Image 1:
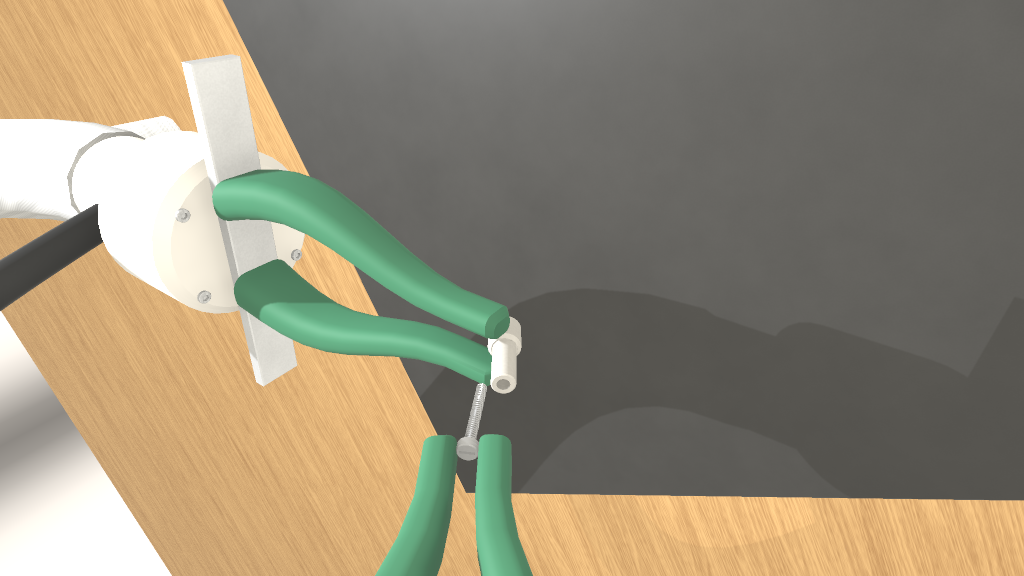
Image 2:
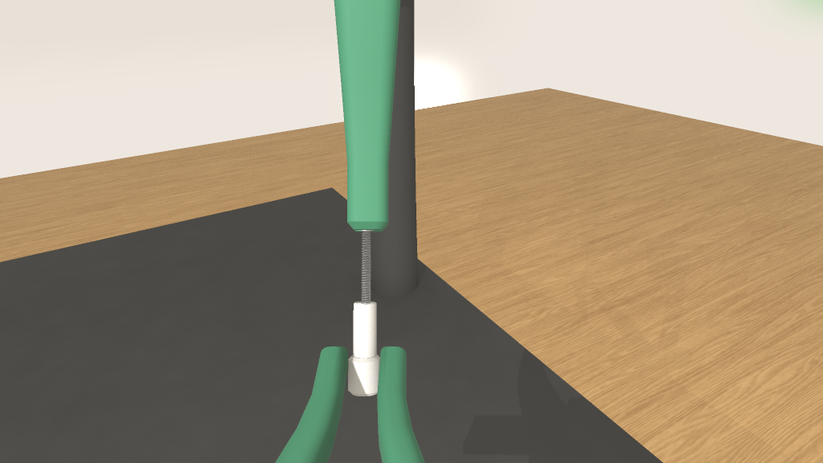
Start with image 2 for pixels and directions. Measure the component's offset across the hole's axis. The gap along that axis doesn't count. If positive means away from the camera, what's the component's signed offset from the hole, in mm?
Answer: -6 mm

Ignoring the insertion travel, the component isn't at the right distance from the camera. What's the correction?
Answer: Move it farther from the camera.

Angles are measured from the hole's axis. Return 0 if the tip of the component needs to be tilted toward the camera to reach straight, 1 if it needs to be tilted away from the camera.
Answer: 0

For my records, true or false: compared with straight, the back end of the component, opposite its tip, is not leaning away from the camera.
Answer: True

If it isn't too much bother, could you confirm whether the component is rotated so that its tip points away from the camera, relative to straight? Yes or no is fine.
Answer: Yes
